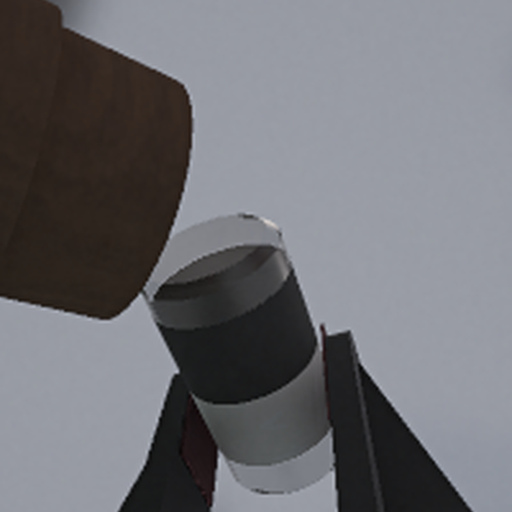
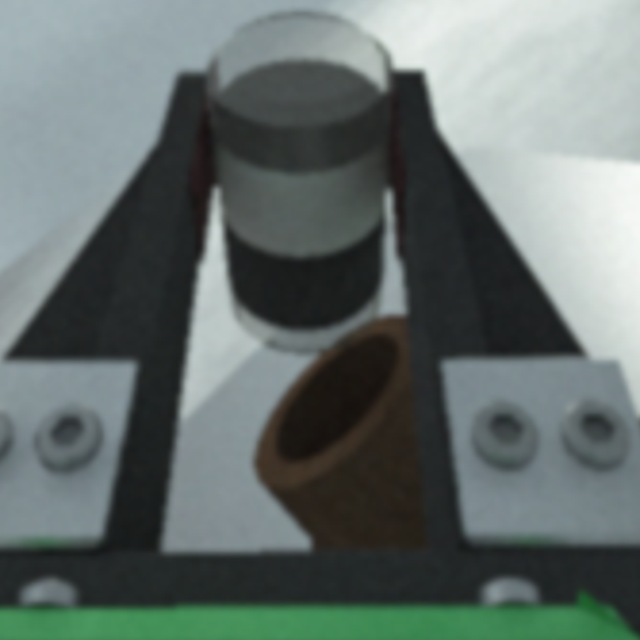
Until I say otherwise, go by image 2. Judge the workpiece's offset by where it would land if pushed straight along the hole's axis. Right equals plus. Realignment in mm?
-7.1 mm
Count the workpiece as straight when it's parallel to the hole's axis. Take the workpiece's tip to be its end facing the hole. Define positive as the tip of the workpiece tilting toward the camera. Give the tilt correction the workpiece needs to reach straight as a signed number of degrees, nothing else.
40
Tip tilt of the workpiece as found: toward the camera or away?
As found, the tip is tilted 40° away from the camera.
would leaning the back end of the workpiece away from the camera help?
yes
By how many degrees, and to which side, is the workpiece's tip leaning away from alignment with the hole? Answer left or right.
23 degrees, left
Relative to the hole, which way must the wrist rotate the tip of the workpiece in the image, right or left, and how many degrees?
Right, 23 degrees
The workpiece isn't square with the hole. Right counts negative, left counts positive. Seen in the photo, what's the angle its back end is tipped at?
-23°
